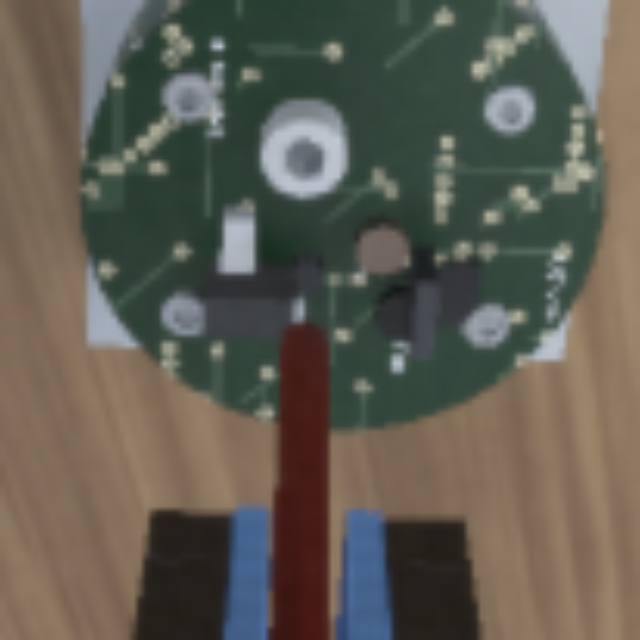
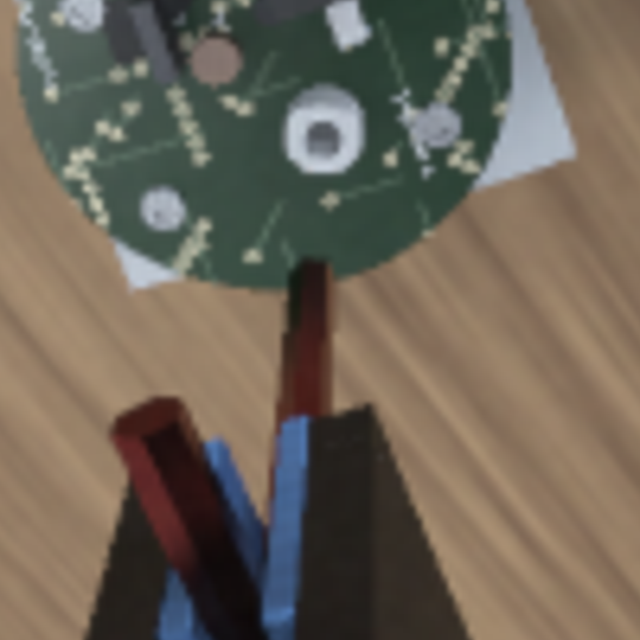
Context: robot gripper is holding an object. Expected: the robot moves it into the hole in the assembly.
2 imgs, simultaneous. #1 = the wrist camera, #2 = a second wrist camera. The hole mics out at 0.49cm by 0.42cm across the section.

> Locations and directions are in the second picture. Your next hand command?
It's lined up and straight, so guide it straight in.
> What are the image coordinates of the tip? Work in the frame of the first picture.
(304, 339)
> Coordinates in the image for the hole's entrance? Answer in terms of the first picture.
(304, 159)
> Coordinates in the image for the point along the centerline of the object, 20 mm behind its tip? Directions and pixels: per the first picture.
(301, 485)
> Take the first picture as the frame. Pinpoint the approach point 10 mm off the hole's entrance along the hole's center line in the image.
(304, 200)
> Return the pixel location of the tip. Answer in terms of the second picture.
(312, 274)
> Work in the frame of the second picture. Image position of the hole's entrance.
(322, 139)
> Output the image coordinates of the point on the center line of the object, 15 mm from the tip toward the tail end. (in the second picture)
(307, 350)
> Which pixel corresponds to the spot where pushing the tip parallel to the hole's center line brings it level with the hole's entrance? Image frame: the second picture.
(323, 139)
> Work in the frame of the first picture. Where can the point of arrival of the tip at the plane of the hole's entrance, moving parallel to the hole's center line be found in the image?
(304, 159)
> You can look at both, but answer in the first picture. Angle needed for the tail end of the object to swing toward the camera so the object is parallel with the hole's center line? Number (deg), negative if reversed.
0
